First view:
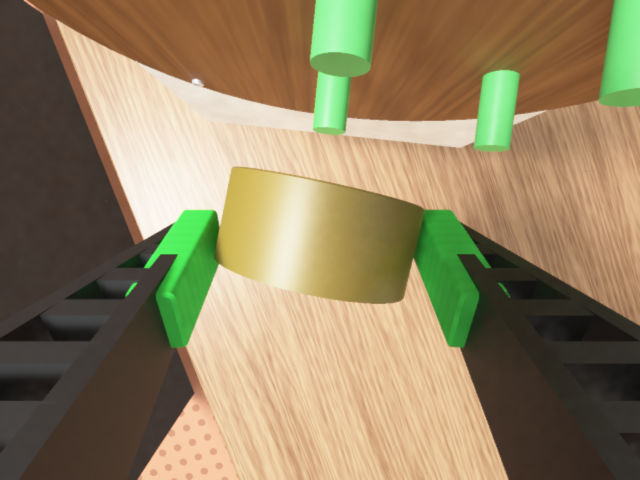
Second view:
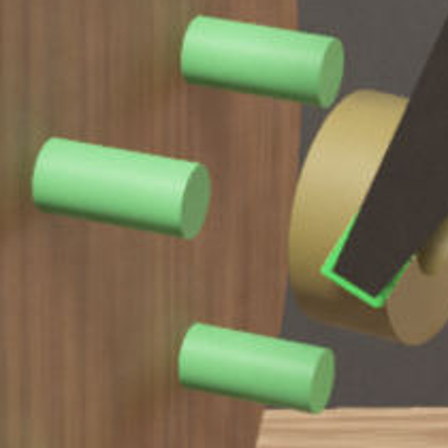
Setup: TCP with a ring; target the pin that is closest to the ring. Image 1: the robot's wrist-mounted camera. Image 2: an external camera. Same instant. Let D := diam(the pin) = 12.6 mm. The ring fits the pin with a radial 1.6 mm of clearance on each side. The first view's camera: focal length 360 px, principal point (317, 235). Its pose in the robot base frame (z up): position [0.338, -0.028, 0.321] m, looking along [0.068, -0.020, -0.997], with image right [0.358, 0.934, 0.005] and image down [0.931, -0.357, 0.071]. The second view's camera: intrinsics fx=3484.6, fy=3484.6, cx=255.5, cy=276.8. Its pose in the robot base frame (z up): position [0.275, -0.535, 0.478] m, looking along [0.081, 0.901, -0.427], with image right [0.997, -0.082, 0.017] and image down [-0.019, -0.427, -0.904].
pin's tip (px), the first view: (340, 65)
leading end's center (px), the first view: (327, 189)
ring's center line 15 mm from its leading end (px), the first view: (312, 261)
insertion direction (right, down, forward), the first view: [0.10, -0.99, -0.07]
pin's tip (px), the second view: (195, 201)
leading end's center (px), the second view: (342, 205)
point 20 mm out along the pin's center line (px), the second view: (308, 222)
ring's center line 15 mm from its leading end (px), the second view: (426, 225)
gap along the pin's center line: 2.6 cm
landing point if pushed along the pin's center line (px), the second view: (195, 178)
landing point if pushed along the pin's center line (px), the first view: (341, 57)

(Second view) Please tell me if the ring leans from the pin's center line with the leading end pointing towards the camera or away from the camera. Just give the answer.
away

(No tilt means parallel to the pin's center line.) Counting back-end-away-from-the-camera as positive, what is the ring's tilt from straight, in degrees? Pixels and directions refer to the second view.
-6 degrees

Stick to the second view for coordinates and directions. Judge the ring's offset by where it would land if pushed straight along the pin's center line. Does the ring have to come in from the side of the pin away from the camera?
No

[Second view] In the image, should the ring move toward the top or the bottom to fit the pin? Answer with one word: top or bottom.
bottom

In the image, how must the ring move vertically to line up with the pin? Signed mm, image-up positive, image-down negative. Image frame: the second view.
-4 mm

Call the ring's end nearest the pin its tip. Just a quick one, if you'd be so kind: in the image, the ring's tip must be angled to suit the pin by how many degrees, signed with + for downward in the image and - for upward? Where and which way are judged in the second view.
+3°

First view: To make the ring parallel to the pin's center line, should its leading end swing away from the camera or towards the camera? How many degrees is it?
0°
